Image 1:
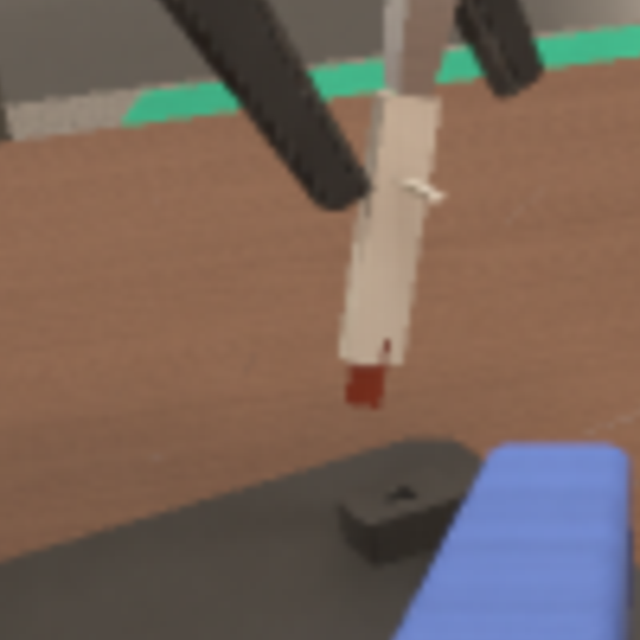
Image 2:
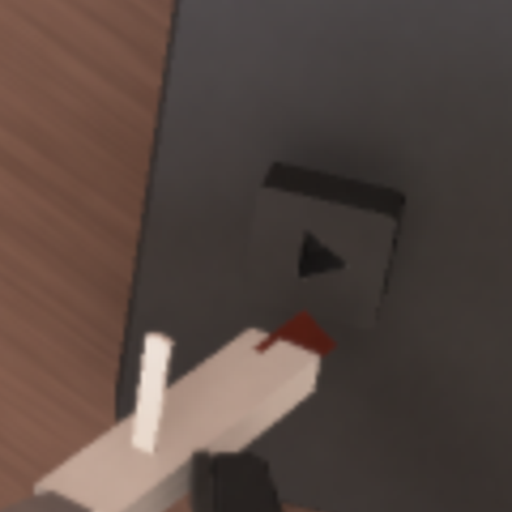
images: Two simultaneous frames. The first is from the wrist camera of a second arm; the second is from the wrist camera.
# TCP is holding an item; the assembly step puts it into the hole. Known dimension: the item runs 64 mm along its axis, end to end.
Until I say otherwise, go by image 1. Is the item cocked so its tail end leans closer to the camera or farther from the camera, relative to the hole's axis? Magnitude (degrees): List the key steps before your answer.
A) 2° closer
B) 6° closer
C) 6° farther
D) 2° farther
If it were straight, the item would be seen about 71° from end-on
It's seen about 77° from end-on
Its tail end leans 77 - 71 = 6° farther from the camera, so its tip points closer to the camera
Answer: C

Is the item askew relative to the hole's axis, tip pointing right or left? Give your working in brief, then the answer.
Tip at [364, 404]
30 mm back along its center line: [401, 140]
If it were straight, that would be at [315, 146]
The difference has a component of 86.5 px right
At about 9.28 px/mm, that's 86.5 / 9.28 = 9.3 mm
Its tail end leans asin(9.3 / 30) = 18° that way, so its tip points left
Answer: left

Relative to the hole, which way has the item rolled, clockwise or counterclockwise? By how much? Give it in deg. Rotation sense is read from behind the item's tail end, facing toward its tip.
counterclockwise, 1°

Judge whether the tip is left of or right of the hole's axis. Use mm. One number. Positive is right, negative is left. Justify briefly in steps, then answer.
Tip at [364, 404], hole at [399, 495]
Gap along the axis ≈ 11.4 mm
Pushed straight in, it lands at [381, 497]
Its miss has a component of 18.3 px left
Scale that way ≈ 8.85 px/mm
Offset = 18.3 / 8.85 = 2.1 mm
Answer: -2.1

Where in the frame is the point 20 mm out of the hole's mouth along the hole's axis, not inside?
[369, 330]

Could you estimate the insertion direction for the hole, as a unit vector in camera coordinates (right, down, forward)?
[0.12, 0.92, 0.37]

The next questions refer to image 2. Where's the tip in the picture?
[313, 335]

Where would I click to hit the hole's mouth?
[317, 259]

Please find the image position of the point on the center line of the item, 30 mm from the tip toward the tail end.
[110, 490]

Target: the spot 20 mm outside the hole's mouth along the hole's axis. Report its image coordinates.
[272, 372]

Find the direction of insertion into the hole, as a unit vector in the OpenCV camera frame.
[0.27, -0.40, 0.88]

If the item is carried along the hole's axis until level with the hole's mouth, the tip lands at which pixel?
[336, 272]
